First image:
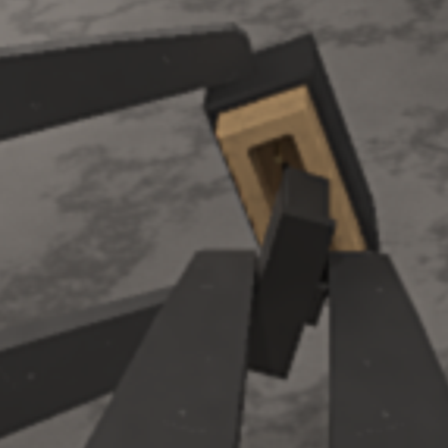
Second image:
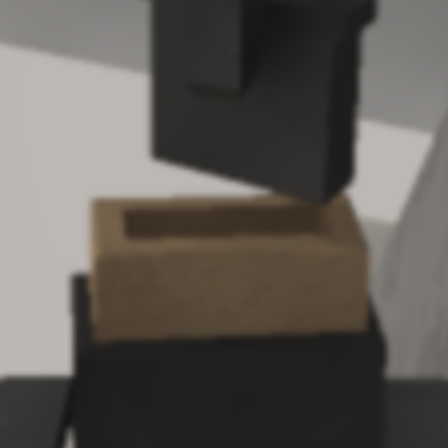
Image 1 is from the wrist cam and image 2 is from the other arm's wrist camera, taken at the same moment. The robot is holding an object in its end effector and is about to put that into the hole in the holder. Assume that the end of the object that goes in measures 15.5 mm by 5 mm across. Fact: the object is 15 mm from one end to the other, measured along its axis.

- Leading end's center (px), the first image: x=288, y=236
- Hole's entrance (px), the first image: x=293, y=204
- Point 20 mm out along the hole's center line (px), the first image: x=292, y=281
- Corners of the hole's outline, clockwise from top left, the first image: x=245, y=148, x=292, y=132, x=340, y=258, x=294, y=274
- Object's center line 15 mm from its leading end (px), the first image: x=284, y=297
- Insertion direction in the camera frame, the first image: [-0.10, -0.27, 0.96]
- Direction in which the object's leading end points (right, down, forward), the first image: [-0.08, -0.27, 0.96]
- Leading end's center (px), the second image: x=250, y=172
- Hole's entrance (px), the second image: x=227, y=221
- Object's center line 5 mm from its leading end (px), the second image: x=252, y=111
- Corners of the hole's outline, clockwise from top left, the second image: x=122, y=209, x=323, y=203, x=334, y=234, x=125, y=240
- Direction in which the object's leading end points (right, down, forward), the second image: [-0.05, 0.92, 0.39]
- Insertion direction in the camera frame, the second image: [-0.05, 0.93, 0.37]
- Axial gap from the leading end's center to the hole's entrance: 0.0046 m
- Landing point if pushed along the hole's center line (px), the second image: x=249, y=227
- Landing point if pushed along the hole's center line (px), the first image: x=288, y=220

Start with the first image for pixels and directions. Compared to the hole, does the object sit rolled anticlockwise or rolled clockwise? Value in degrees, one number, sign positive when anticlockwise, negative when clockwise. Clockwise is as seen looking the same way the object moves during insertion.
-36.1

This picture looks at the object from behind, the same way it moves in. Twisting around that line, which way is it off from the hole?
Clockwise.

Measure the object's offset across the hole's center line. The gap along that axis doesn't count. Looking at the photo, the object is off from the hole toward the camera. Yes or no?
No

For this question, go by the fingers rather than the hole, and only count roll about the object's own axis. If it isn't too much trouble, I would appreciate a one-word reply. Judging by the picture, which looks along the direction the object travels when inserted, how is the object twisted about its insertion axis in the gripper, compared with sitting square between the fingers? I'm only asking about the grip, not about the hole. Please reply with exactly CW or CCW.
CW

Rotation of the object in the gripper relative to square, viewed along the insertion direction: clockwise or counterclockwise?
Clockwise
